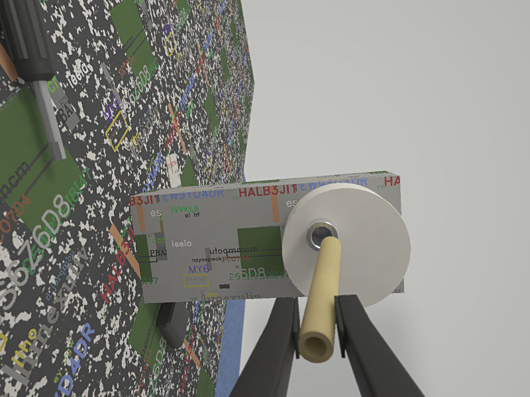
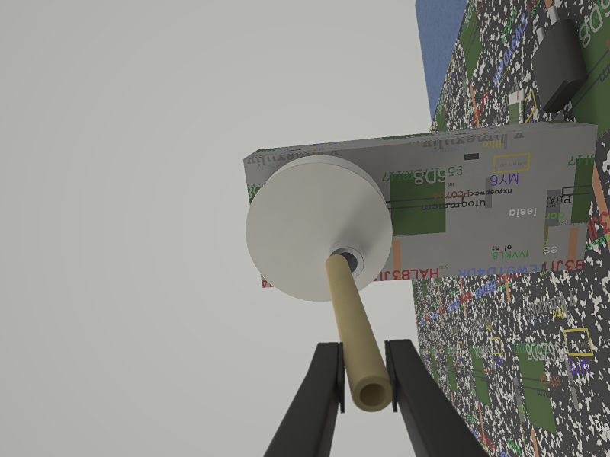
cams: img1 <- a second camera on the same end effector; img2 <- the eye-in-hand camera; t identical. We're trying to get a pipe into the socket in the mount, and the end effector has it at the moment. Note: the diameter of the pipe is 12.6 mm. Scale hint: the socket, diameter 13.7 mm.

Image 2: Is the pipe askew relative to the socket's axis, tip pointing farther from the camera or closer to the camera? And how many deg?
3° farther

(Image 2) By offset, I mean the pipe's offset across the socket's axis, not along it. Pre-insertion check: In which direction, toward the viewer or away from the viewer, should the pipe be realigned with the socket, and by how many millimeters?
Away from the viewer, 2.9 mm

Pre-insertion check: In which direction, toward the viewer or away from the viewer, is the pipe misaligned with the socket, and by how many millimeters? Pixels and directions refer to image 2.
Toward the viewer, 2.9 mm

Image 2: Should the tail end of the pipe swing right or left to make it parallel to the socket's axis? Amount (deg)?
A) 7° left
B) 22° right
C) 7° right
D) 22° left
A

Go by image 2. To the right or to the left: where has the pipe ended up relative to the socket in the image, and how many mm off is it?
To the left, 5.0 mm
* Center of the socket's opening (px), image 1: [322, 237]
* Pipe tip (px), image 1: [330, 246]
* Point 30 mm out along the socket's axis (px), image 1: [324, 251]
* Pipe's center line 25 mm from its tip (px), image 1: [328, 260]
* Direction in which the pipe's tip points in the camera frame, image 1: [0.23, -0.19, 0.95]
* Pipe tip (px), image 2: [336, 265]
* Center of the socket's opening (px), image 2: [345, 263]
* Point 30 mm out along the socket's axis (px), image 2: [345, 287]
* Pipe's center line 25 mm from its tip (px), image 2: [341, 283]
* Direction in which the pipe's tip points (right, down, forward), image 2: [-0.03, -0.27, 0.96]
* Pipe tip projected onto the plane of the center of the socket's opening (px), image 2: [336, 258]
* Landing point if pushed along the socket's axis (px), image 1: [329, 241]
